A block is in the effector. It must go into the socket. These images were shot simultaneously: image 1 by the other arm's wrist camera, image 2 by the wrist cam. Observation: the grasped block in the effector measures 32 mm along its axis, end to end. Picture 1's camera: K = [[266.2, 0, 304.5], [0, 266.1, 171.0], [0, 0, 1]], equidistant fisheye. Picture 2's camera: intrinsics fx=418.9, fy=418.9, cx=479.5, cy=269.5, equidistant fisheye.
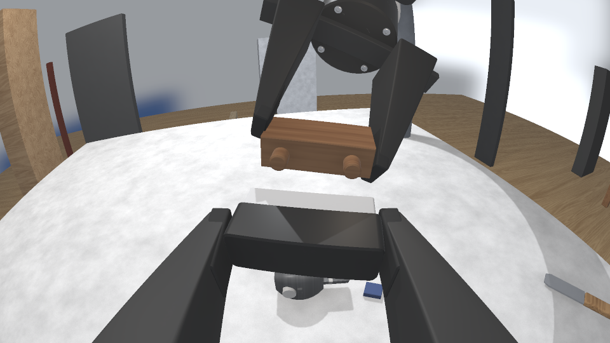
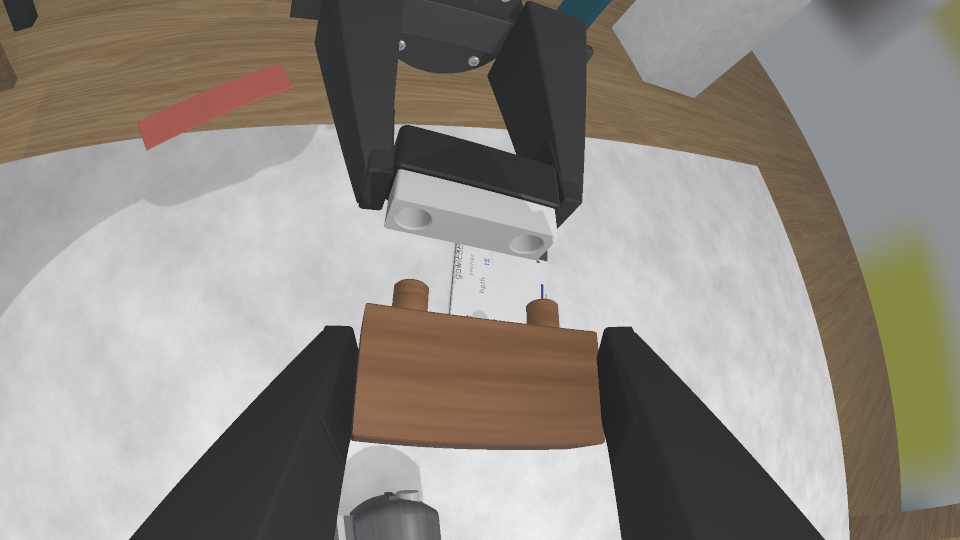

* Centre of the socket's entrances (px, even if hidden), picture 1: (310,206)
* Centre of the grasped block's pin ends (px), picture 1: (314,168)
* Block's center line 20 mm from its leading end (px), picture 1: (318,145)
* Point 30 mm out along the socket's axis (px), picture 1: (318,161)
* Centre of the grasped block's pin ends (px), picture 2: (479,295)
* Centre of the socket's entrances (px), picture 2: (472,232)
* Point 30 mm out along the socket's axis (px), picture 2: (470,349)
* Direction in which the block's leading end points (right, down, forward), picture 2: [0.01, -0.89, 0.46]
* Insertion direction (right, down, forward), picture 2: [0.01, -0.87, 0.49]
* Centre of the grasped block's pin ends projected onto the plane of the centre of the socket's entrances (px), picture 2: (480,224)
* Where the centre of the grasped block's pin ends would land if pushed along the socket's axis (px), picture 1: (309,197)
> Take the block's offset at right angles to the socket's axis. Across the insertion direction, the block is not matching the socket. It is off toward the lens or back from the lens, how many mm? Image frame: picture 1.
Toward the lens, 4 mm.
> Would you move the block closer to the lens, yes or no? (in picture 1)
No
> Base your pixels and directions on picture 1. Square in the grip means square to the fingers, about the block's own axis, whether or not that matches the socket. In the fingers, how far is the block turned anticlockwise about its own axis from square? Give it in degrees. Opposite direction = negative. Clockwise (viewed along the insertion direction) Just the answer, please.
-18
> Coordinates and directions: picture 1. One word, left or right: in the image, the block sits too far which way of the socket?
left
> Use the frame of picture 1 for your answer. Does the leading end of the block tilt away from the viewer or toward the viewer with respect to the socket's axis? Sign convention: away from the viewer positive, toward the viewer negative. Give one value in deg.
-2
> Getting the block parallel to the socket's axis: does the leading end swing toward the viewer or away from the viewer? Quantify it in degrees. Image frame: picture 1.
Away, 2°
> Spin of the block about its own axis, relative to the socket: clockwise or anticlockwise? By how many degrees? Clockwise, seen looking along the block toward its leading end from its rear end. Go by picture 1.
Anticlockwise, 3°
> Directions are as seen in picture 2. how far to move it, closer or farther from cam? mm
farther, 3 mm
